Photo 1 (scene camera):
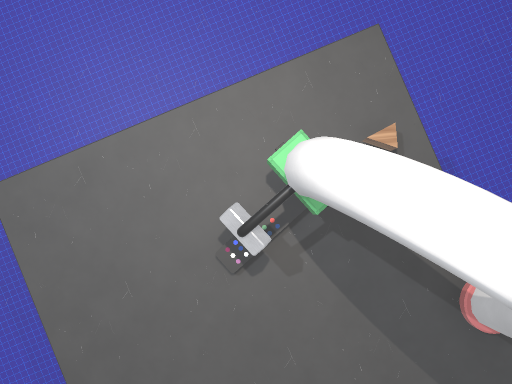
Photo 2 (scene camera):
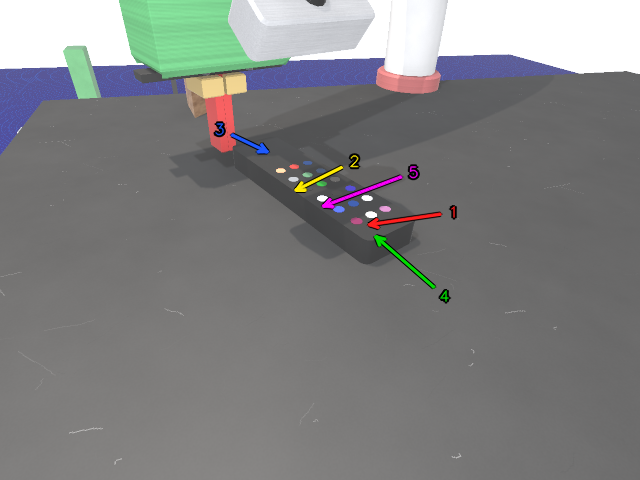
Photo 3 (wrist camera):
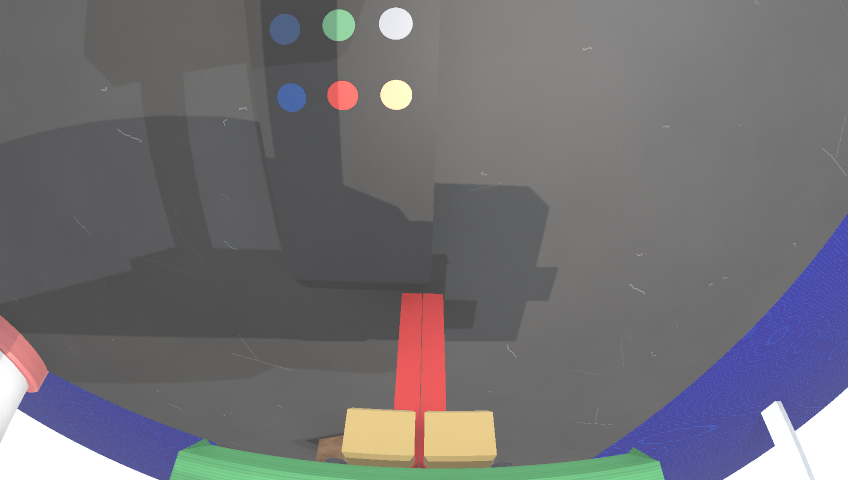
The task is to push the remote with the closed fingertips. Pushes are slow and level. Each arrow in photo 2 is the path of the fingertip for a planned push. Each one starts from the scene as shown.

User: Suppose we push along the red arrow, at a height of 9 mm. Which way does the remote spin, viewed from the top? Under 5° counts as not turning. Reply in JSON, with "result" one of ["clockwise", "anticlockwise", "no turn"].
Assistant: {"result": "clockwise"}

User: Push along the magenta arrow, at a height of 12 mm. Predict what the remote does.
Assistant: It slides, and turns clockwise by about 25° (seen from above).
